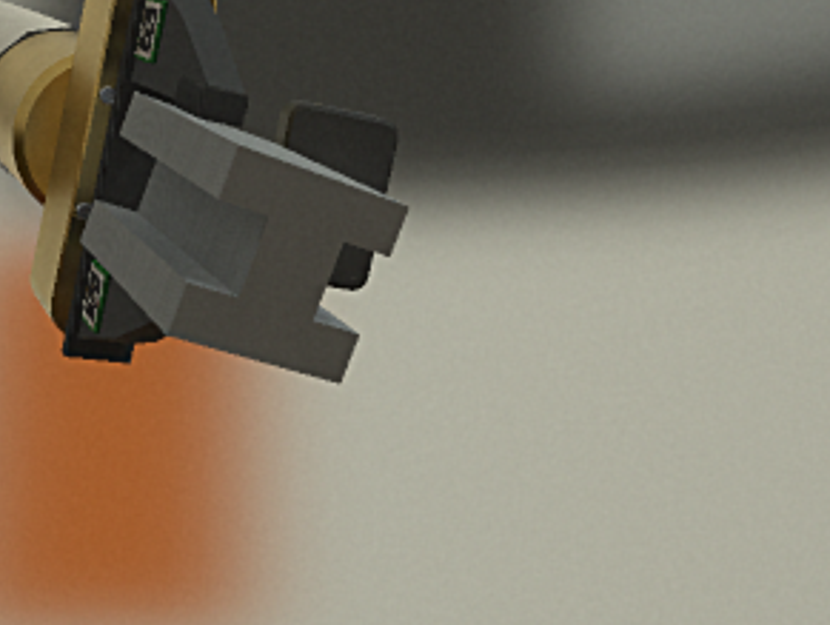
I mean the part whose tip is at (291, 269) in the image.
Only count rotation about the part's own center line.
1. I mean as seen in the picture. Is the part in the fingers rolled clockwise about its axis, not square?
yes
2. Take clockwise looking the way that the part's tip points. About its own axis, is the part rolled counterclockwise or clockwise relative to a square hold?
counterclockwise
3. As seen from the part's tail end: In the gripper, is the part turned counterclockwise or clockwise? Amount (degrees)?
counterclockwise, 9 degrees
